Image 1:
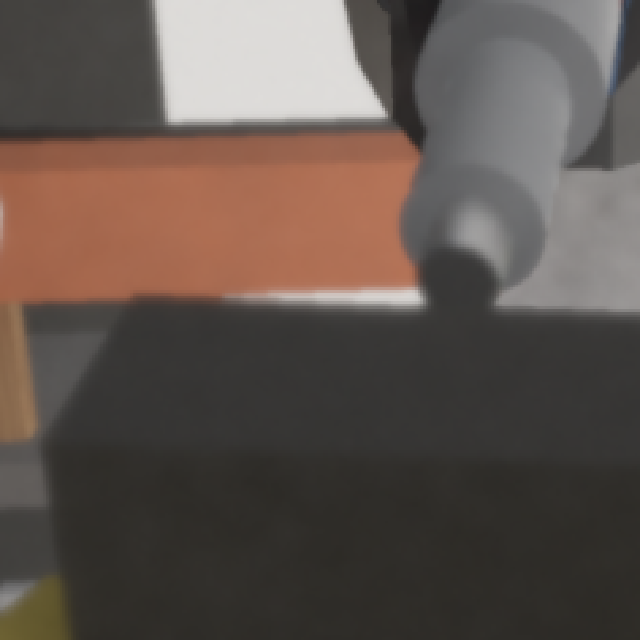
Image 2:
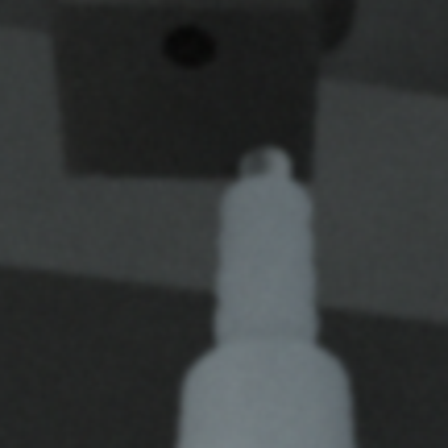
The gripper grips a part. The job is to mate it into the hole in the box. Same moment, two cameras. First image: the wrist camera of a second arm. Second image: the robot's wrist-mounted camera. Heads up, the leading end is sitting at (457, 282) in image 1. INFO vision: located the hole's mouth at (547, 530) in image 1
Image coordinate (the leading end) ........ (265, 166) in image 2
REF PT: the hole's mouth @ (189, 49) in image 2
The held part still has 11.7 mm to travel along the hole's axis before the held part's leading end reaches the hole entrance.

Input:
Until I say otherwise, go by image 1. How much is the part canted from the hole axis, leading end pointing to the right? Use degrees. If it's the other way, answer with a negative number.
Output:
0
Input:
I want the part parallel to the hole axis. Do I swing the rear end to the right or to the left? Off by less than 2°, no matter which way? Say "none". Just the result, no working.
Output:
none
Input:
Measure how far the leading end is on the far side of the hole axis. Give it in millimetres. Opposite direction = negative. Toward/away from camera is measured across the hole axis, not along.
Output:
-7.1
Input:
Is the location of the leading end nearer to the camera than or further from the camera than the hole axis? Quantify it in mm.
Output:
nearer, 7.1 mm
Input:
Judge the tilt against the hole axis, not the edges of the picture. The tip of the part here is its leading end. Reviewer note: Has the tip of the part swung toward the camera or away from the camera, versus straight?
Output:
The tip has swung 2° away from the camera.
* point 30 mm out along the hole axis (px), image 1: (589, 280)
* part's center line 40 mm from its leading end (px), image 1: (528, 29)
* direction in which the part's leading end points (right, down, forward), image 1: [-0.02, 0.49, -0.87]
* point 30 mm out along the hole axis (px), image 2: (157, 249)
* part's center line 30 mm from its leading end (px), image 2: (266, 418)
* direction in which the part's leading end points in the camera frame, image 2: [-0.06, -0.55, 0.83]
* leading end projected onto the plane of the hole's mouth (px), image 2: (268, 97)
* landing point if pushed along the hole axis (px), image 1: (427, 384)
